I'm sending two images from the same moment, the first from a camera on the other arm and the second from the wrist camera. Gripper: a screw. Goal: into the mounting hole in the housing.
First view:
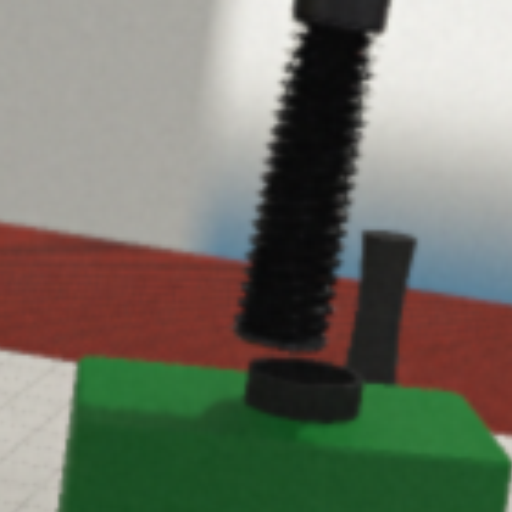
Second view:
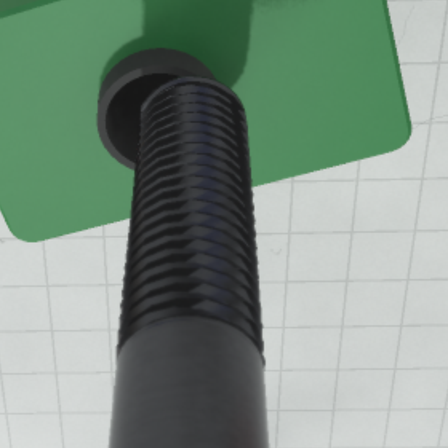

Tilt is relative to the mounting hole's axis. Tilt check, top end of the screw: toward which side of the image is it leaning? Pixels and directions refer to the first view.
Right
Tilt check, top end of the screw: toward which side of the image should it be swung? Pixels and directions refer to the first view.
Left
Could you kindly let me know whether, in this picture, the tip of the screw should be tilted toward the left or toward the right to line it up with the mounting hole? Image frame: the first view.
The tip should be tilted toward the right.
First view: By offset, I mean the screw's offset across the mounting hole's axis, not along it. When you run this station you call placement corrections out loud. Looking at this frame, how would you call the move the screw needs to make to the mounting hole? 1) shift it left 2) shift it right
2
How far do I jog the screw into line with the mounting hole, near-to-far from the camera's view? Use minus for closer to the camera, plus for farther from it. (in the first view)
+2.3 mm
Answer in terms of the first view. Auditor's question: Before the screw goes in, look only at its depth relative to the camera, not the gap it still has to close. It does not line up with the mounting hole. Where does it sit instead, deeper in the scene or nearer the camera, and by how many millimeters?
Nearer the camera, 2.3 mm
